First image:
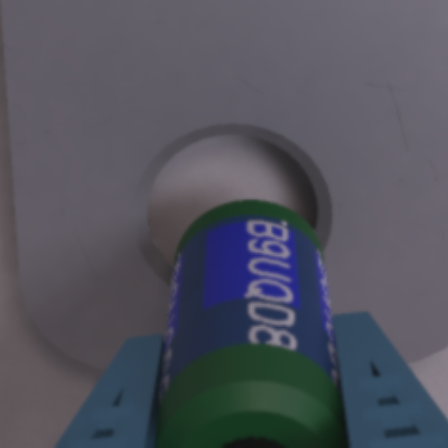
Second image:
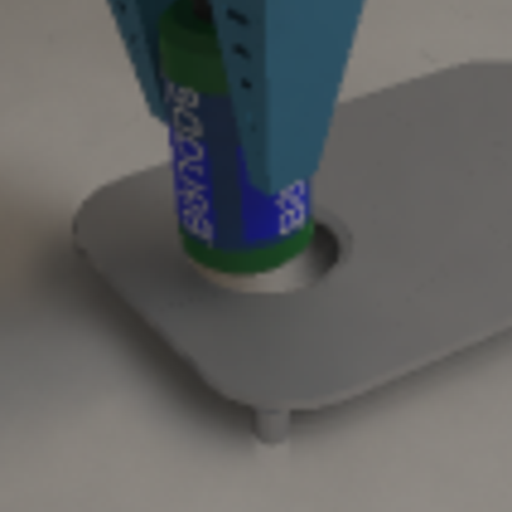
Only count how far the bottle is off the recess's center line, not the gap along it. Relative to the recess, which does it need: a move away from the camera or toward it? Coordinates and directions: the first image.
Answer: toward
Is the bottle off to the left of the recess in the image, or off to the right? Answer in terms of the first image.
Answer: It's off to the right.
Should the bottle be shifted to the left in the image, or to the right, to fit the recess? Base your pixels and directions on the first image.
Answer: It should be shifted to the left.
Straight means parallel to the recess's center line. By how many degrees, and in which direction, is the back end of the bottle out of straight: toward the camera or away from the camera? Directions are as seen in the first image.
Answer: 3.4°, away from the camera
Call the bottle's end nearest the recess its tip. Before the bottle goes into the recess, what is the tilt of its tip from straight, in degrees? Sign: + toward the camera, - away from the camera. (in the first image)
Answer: +3.4°
